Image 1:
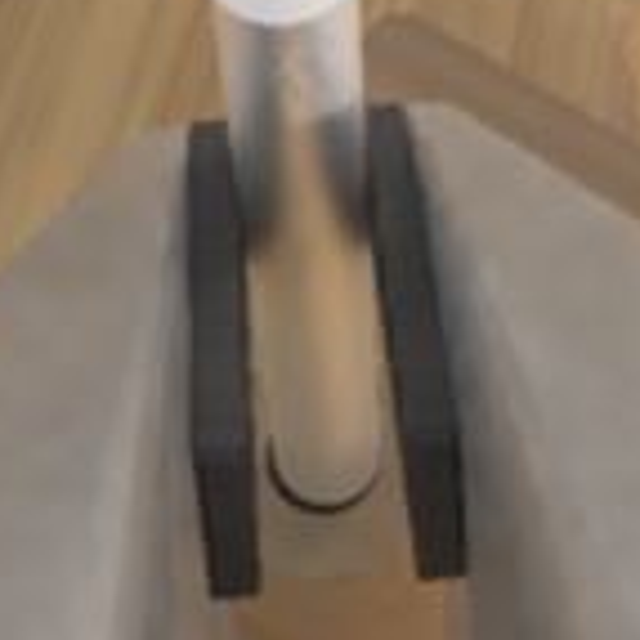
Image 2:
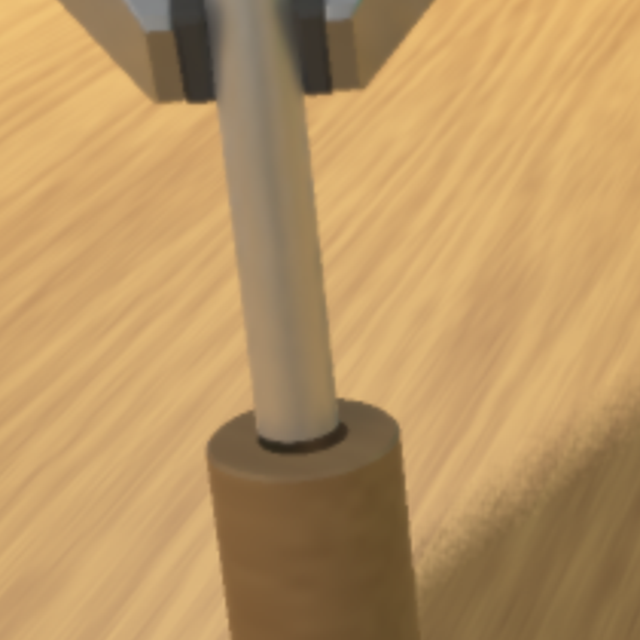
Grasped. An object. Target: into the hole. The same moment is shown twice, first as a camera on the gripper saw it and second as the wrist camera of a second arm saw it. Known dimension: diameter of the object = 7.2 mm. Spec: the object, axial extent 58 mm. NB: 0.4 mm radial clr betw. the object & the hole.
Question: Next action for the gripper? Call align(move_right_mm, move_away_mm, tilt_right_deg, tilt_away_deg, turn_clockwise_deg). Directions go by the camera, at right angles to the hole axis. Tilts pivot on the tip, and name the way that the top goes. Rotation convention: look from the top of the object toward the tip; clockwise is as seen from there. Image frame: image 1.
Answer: align(-0.3, 0.1, 0, 0, 0)
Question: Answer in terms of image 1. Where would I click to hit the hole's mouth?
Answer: (322, 457)
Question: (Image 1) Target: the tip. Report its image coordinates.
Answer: (327, 452)
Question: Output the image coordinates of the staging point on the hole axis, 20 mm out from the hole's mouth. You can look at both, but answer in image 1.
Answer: (310, 328)
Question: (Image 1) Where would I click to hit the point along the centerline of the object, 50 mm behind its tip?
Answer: (289, 50)
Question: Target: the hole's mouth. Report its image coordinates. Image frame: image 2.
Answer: (303, 435)
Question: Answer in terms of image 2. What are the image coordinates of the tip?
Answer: (298, 424)
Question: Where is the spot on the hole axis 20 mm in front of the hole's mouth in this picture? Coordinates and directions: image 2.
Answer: (278, 222)
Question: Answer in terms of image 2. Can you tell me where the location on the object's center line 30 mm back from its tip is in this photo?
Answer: (260, 97)
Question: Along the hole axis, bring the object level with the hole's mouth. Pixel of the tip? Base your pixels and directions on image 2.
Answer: (299, 435)
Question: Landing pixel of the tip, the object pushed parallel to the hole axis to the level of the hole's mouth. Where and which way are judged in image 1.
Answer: (327, 458)
